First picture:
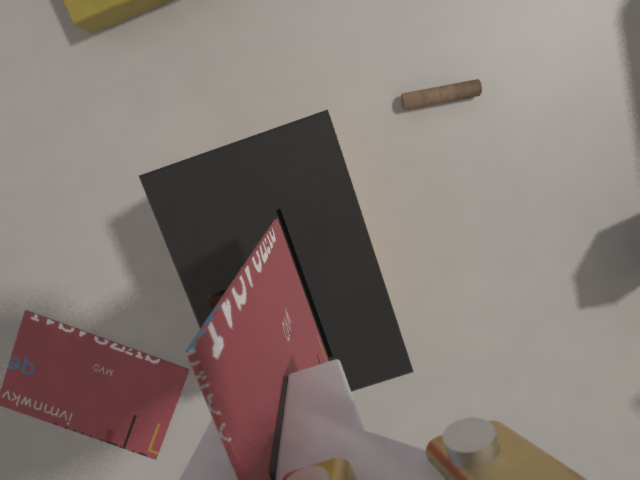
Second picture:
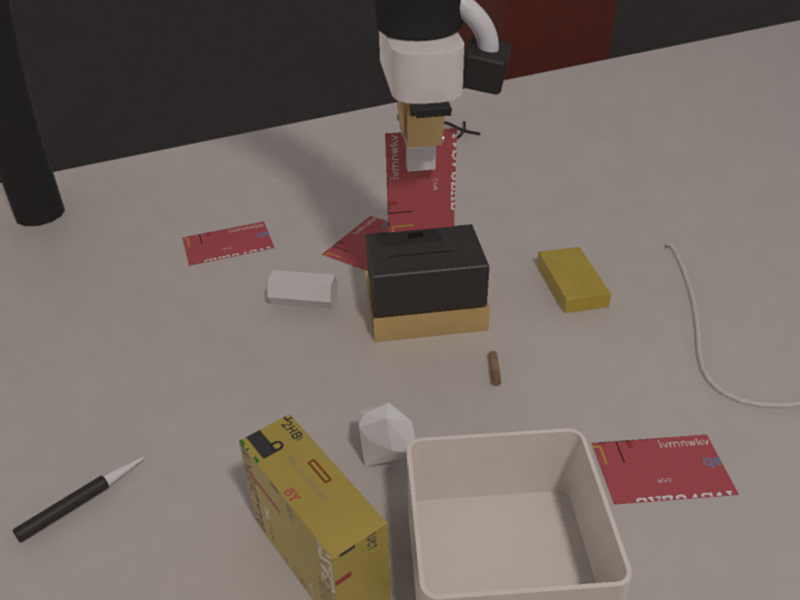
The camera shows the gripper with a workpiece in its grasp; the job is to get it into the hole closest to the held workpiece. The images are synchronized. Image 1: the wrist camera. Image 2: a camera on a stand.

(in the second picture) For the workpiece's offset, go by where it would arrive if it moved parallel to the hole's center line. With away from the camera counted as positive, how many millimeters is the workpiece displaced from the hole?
-2 mm
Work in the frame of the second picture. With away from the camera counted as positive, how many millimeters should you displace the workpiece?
2 mm
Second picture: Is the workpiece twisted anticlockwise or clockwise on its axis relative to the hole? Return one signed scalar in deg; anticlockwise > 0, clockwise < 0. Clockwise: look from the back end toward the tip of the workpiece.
0
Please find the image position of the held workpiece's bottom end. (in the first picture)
[308, 308]
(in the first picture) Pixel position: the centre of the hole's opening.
[305, 285]
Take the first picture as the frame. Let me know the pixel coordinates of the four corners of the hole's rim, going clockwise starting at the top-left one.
[276, 212], [281, 210], [332, 354], [328, 355]
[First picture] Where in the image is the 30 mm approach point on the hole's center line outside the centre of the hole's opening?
[302, 315]
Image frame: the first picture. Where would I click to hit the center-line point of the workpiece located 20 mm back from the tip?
[306, 335]
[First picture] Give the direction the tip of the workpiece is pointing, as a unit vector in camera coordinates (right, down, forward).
[0.00, -0.16, 0.99]
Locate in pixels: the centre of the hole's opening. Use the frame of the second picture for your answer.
[420, 253]
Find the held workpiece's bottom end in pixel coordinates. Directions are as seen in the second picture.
[421, 229]
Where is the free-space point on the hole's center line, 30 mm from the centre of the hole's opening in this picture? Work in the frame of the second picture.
[420, 223]
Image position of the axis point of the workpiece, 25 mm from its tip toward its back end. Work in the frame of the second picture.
[421, 202]
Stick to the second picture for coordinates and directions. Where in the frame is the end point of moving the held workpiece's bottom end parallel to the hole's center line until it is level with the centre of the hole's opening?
[421, 255]
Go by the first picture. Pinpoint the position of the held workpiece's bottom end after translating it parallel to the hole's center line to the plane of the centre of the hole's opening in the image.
[309, 283]
